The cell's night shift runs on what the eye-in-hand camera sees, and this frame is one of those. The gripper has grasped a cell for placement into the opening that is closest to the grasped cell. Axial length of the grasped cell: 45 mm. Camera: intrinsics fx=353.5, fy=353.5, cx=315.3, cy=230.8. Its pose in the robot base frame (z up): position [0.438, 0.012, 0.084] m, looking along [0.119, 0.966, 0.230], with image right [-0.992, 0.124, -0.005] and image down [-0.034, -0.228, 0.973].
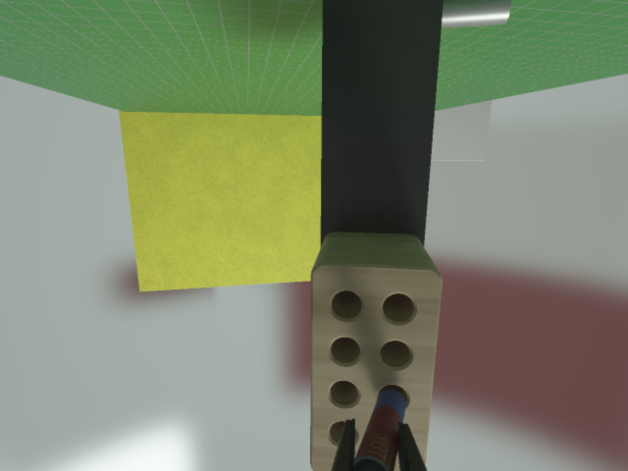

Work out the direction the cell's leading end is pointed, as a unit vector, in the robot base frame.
[-0.21, 0.95, 0.24]
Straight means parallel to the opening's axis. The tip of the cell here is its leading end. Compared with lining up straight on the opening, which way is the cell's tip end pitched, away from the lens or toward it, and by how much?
Away from the lens, 16°
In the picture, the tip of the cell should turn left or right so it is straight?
left
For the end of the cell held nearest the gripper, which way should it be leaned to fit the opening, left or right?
right
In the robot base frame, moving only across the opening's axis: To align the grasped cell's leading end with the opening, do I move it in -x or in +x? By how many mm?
0 mm
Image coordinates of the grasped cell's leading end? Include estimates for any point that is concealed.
(391, 403)
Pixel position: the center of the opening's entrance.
(392, 398)
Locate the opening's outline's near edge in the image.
(391, 386)
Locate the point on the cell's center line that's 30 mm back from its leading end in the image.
(379, 448)
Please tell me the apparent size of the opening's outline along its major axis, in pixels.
30 px
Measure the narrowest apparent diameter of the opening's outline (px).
25 px
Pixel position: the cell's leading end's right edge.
(405, 403)
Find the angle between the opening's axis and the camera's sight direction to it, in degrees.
38 degrees
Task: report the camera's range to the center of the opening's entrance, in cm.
15.0 cm
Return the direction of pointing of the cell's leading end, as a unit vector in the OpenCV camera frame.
[0.33, 0.02, 0.94]
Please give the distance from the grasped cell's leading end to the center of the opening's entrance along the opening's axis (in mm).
2 mm
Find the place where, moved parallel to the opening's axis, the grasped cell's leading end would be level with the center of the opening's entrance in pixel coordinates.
(391, 400)
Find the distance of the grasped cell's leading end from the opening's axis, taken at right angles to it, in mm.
1 mm
